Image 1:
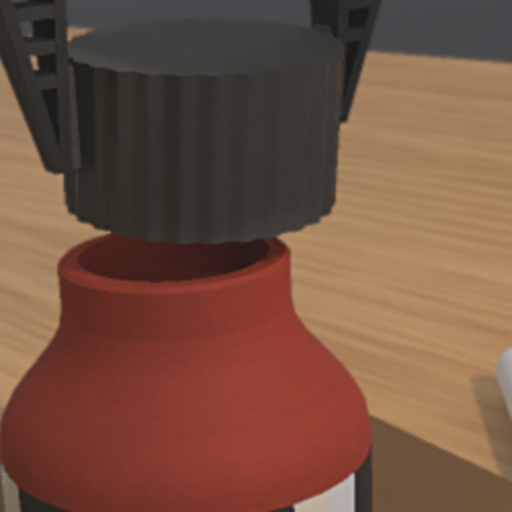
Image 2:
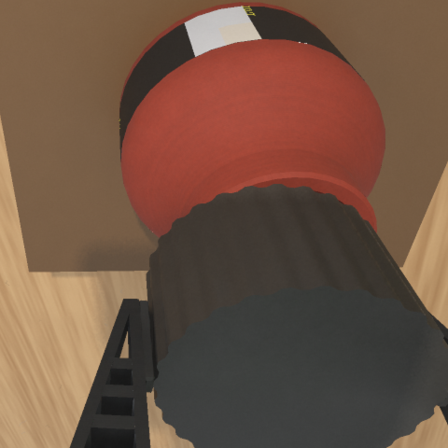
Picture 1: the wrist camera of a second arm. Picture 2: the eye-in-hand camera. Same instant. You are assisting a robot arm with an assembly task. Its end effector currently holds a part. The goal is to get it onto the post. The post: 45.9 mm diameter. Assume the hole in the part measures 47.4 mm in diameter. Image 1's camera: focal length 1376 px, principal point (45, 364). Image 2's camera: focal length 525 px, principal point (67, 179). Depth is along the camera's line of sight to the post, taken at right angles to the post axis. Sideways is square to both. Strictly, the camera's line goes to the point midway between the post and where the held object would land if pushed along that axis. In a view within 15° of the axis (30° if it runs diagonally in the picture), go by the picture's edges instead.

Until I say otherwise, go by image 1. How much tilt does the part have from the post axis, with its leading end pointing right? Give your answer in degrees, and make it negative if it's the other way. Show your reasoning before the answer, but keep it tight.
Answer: Leading end at (198, 199)
30 mm back along its center line: (200, 45)
If it were straight, that would be at (191, 44)
The difference has a component of 9.4 px right
At about 5.35 px/mm, that's 9.4 / 5.35 = 1.8 mm
Its rear end leans asin(1.8 / 30) = 3° that way, so its leading end points left
=> -3

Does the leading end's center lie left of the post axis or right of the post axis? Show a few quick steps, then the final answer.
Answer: Leading end at (198, 199), post at (172, 253)
Gap along the axis ≈ 9.5 mm
Pushed straight on, it lands at (200, 246)
Its miss has a component of 28.3 px right
Scale that way ≈ 5.08 px/mm
Offset = 28.3 / 5.08 = 5.6 mm
=> right

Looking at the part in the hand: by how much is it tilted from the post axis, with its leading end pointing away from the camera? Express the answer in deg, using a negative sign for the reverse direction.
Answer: +4

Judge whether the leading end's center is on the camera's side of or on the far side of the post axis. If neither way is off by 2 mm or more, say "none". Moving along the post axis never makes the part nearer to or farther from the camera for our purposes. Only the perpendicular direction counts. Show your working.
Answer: Image 1: leading end at (198, 199), post at (172, 253)
Image 2: leading end at (259, 278), post at (278, 248)
Let g be the gap along the axis, d the offset away from image 1's camera, and s the offset to the right in image 1
s ≈ 5.6 mm
In image 1 it looks 10.2 mm out along the axis: 0.96 g + 0.28 d = 10.2
In image 2 it looks -6.2 mm across the axis (right is positive): -0.81 d - 0.59 s = -6.2
Solving: g = 9.6 mm, d = 3.6 mm
=> far side
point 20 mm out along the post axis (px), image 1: (167, 152)
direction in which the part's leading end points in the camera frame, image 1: [0.03, 0.91, 0.41]
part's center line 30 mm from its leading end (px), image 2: (295, 389)
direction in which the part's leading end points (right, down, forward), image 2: [0.09, -0.53, 0.84]
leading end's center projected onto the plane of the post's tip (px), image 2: (250, 249)

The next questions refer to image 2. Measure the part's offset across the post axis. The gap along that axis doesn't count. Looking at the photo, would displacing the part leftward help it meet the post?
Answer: No

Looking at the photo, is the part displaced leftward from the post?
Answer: Yes
